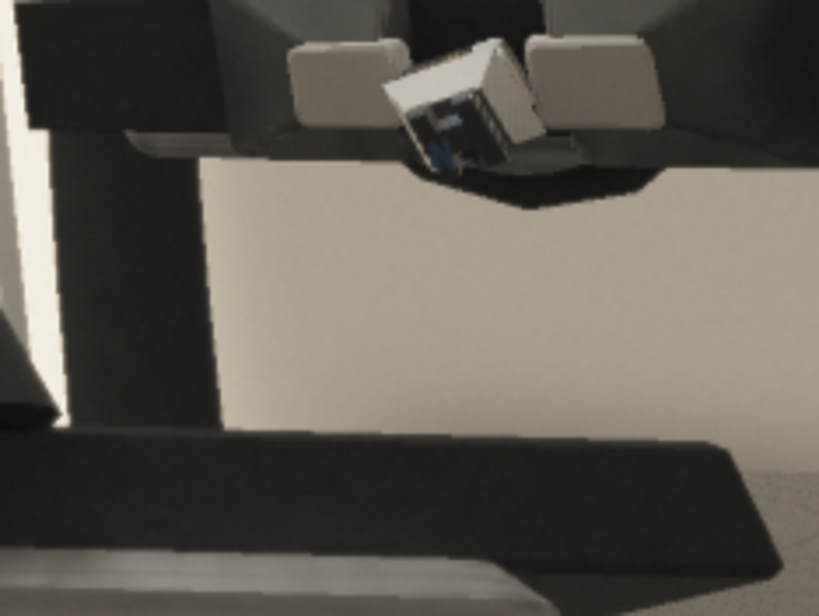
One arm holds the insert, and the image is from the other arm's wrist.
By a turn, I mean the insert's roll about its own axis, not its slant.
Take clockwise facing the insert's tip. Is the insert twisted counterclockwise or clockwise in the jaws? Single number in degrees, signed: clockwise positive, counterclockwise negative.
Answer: -19
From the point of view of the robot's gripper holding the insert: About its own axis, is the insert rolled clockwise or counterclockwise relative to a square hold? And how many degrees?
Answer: Clockwise, 19°
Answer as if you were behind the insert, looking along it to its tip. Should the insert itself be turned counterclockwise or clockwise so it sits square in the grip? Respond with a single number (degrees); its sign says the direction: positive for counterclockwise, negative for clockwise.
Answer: +19
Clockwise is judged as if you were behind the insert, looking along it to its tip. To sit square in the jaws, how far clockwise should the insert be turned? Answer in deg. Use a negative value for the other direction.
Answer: -19
